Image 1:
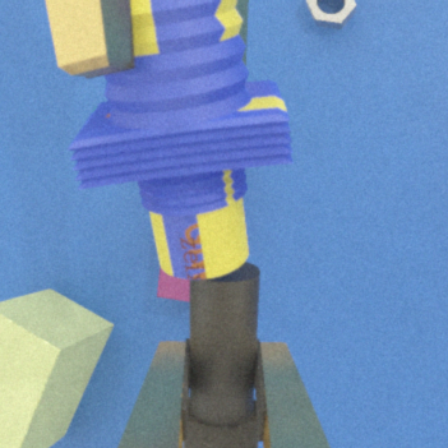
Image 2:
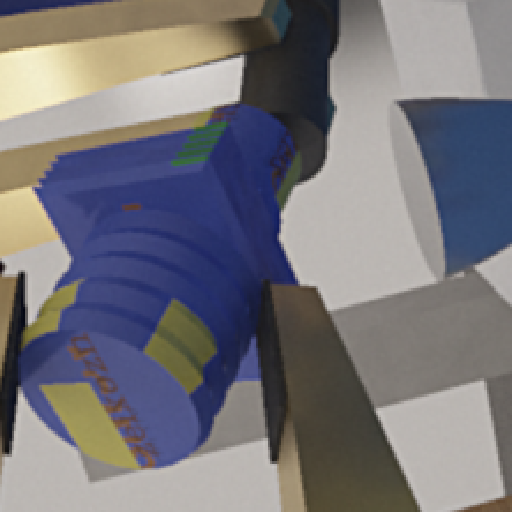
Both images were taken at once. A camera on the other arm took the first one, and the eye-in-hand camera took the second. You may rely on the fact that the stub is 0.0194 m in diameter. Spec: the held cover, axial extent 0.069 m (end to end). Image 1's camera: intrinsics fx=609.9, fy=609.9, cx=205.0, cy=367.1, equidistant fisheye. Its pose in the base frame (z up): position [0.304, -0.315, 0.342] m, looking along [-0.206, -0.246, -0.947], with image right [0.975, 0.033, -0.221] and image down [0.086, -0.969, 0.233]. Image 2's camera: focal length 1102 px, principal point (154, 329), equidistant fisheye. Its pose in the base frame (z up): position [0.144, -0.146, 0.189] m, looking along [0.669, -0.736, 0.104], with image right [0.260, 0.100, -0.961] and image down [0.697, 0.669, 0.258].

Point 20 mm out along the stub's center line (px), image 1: (226, 198)
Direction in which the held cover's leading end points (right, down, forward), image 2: [0.36, -0.67, 0.65]
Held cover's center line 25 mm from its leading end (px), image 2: (201, 230)
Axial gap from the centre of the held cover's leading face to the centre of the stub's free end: 5.4 mm
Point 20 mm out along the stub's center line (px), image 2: (275, 215)
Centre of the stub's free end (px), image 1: (224, 269)
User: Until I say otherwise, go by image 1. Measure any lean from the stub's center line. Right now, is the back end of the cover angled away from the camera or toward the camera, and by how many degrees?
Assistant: Toward the camera, 11 degrees
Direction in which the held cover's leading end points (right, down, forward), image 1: [0.13, 0.76, 0.64]
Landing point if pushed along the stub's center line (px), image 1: (204, 275)
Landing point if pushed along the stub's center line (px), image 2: (245, 137)
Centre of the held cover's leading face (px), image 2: (244, 153)
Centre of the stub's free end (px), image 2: (280, 150)
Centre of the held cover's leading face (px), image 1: (204, 256)
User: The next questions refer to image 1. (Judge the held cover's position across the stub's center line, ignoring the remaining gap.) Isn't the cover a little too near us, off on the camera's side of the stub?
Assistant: Yes
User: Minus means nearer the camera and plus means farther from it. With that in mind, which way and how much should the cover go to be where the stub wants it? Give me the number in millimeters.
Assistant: +5.1 mm
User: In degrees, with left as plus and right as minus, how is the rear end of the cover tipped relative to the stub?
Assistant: +8°
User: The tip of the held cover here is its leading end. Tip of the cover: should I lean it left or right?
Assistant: Left.
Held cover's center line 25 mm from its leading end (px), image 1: (190, 168)
